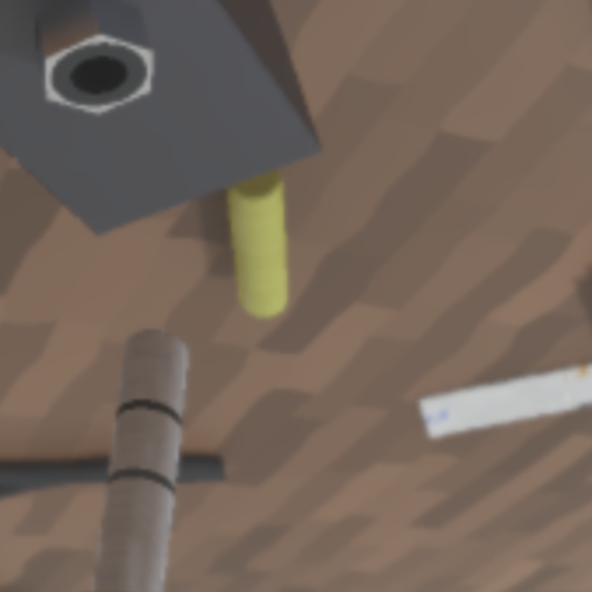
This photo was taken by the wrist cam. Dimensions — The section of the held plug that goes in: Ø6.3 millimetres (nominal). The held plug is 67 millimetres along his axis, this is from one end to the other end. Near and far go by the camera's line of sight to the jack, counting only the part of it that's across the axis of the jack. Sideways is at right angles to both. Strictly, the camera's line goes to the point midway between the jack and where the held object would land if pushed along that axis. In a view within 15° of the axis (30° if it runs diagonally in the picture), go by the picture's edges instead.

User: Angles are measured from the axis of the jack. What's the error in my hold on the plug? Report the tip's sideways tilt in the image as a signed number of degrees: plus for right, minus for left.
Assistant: 13°

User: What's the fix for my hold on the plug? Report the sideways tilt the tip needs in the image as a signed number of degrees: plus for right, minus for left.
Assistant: -13°

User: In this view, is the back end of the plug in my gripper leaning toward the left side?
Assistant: Yes

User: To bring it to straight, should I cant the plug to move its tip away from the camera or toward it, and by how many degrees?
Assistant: Tip toward the camera, 8°
